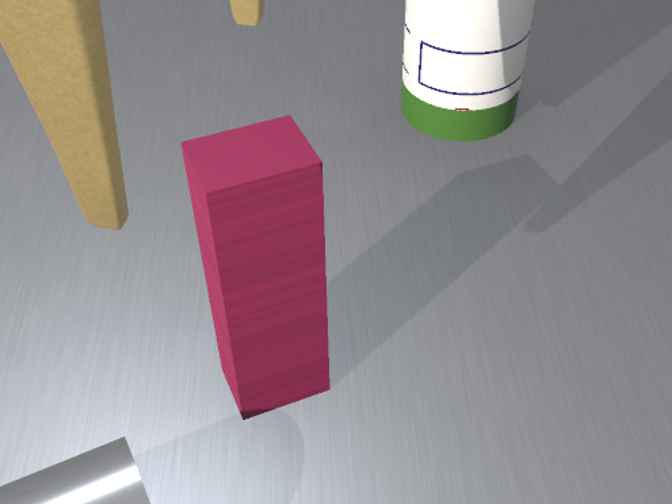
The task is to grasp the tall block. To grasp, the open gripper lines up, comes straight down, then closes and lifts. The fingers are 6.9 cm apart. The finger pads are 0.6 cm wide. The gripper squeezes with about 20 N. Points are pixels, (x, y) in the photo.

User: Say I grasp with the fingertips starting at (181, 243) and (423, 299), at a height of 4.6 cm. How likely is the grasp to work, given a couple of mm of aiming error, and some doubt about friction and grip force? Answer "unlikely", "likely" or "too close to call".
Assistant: too close to call
